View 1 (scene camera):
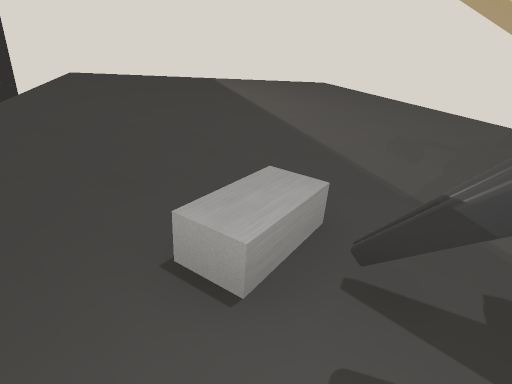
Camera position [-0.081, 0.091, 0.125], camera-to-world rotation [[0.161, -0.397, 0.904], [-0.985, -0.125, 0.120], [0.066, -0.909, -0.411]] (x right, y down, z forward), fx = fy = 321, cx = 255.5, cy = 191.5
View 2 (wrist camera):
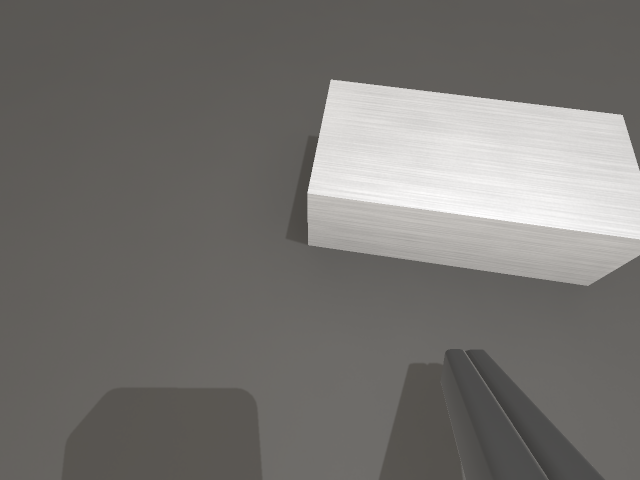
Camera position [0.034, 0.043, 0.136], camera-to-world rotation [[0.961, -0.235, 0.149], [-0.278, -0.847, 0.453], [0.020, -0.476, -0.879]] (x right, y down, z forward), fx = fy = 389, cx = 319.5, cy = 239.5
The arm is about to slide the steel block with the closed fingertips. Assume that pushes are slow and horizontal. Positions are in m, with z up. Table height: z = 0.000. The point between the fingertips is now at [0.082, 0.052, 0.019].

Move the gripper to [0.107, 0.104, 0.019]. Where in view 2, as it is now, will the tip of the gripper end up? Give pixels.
[458, 203]

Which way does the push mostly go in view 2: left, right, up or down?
up

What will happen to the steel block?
It slides along with almost no turn.
